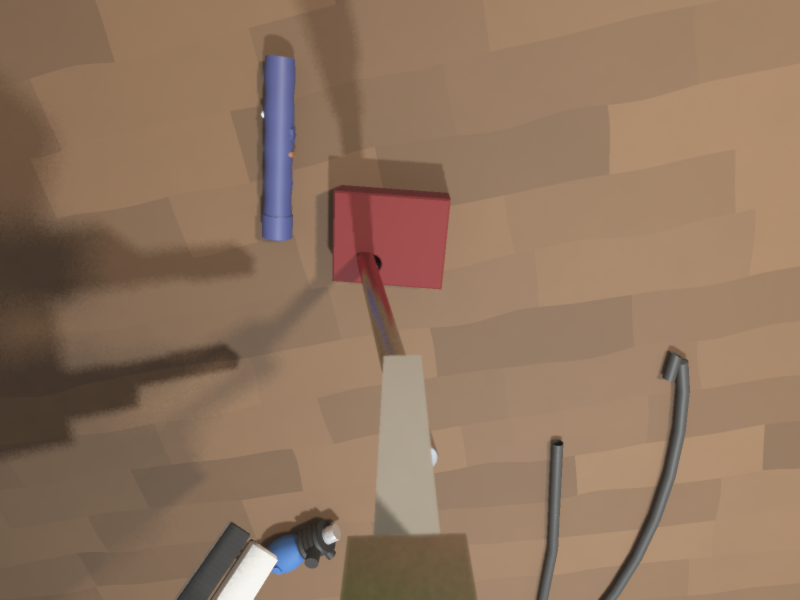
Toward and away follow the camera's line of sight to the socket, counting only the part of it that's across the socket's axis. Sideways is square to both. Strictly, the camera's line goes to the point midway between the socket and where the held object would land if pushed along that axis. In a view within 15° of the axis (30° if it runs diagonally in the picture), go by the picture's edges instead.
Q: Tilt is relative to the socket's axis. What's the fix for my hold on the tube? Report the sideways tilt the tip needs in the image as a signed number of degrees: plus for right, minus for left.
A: 13°
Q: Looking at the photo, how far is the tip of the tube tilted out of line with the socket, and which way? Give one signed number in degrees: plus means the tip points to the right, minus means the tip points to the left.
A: -13°
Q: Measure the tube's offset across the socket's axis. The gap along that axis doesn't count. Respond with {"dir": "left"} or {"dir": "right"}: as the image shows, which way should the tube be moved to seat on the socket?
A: {"dir": "right"}
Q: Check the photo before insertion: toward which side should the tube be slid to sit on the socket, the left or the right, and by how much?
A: The right, 3 mm
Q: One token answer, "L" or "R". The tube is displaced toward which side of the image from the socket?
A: L
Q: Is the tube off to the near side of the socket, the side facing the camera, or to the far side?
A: near
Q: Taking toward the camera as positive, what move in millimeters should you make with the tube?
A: -2 mm
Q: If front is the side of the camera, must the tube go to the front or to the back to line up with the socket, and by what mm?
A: To the back, 2 mm.
